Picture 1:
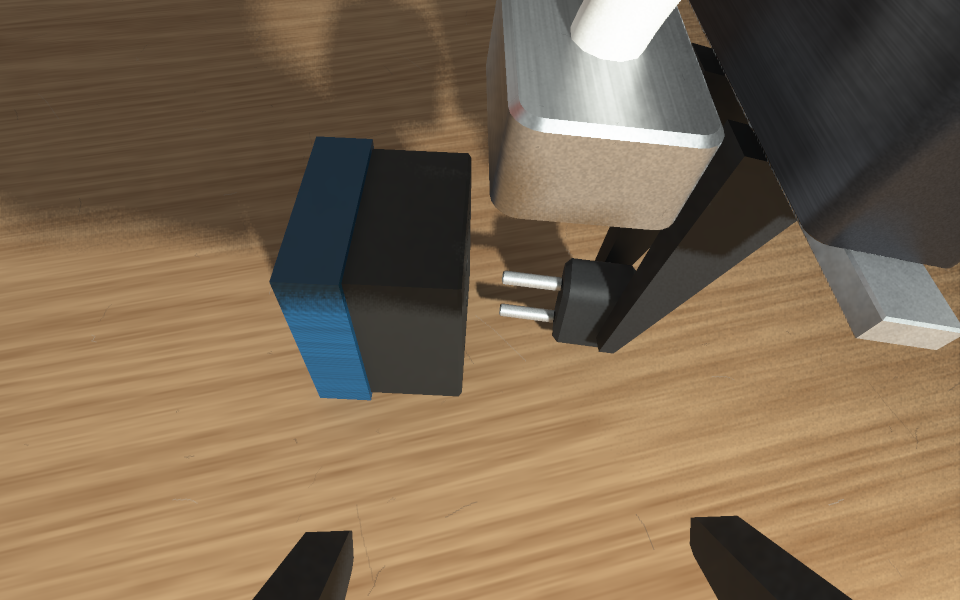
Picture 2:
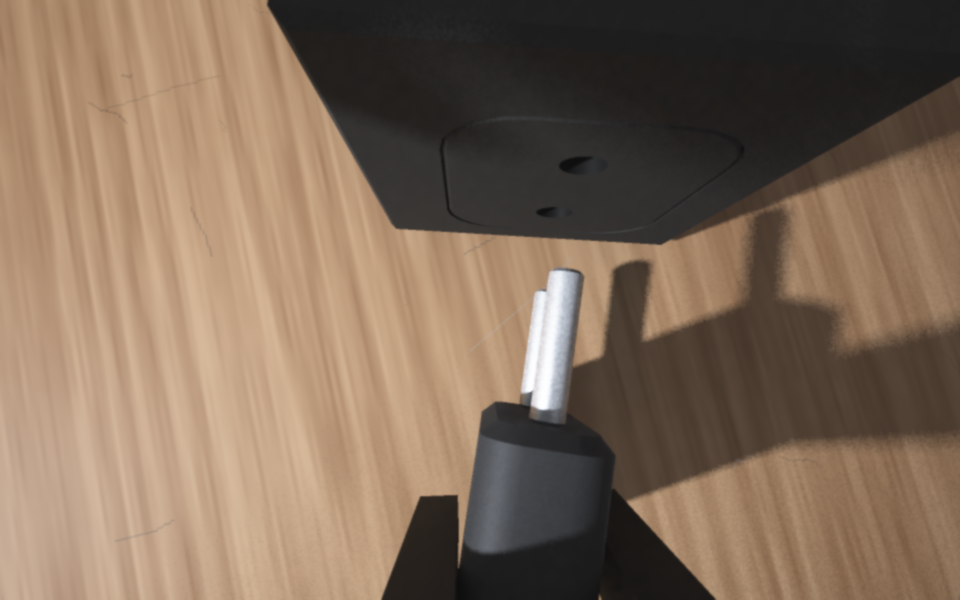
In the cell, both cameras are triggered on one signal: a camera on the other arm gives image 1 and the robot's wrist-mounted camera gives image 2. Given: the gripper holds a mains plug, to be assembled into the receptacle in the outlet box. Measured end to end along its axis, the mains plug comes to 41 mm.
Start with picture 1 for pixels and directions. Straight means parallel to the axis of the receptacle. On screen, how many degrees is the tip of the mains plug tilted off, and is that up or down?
4.4°, up

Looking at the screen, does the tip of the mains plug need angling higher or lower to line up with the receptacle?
Lower

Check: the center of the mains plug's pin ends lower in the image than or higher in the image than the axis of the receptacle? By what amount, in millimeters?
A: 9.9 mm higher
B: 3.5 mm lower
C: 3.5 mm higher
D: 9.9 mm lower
B

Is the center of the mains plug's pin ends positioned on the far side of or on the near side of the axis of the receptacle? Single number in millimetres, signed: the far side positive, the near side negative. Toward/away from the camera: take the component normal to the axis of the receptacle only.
5.0

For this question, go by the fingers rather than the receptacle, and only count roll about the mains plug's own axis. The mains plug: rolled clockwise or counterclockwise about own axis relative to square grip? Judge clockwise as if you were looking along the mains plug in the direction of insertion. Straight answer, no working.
counterclockwise

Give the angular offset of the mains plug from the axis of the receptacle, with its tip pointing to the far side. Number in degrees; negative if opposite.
3.4

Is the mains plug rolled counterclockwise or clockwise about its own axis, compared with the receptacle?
counterclockwise

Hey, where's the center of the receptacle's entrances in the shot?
x=466, y=281

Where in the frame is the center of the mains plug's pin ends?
x=500, y=293

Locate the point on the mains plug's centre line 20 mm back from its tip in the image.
x=561, y=301

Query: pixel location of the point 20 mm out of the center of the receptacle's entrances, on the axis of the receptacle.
x=529, y=284

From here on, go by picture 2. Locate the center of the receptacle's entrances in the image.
x=566, y=192

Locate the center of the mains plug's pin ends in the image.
x=556, y=282

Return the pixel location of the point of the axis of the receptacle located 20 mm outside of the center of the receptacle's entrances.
x=561, y=341

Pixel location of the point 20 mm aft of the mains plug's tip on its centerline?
x=537, y=422

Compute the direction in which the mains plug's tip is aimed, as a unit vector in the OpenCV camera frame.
[0.15, -0.98, 0.11]

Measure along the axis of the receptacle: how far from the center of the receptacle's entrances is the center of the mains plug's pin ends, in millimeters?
11.3 mm

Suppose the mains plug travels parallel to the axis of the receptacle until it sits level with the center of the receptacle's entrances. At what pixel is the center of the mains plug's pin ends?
x=559, y=206

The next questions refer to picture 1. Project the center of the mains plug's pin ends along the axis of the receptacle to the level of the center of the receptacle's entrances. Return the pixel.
x=466, y=292

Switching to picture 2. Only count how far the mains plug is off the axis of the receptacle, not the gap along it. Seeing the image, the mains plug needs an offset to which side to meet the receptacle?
The right
